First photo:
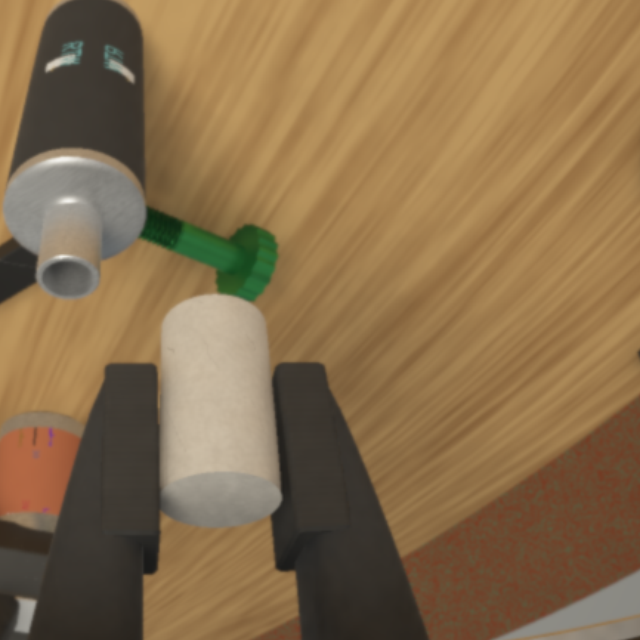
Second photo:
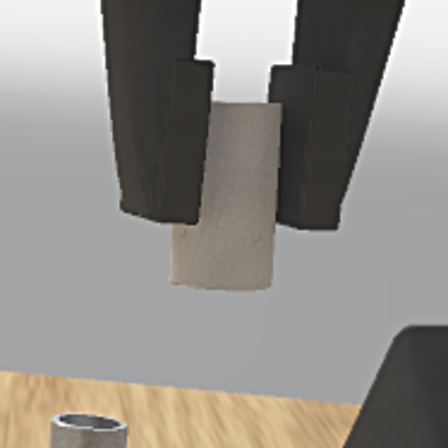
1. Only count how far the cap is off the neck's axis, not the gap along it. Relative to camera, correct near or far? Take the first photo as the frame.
Far

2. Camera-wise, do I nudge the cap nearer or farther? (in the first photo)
farther

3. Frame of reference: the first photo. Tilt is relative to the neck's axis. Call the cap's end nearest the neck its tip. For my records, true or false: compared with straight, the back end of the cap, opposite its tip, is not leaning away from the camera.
True

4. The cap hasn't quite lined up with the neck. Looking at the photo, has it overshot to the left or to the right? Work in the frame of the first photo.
It has overshot to the right.

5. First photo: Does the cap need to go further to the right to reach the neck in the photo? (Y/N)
N

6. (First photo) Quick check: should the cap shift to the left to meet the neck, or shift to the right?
It should shift to the left.

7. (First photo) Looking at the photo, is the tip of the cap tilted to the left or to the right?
To the right.
